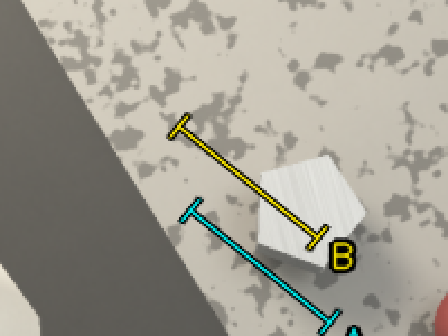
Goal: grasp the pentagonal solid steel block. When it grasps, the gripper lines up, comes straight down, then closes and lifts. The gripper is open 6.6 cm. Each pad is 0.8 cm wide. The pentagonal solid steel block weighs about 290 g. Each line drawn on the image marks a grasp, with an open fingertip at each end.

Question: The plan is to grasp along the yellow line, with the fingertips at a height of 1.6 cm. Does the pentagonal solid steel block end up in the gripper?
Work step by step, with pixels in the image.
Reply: Open fingertips: [179, 126] and [317, 237]
Way in: a finger hits the pentagonal solid steel block at [313, 243].
Answer: No
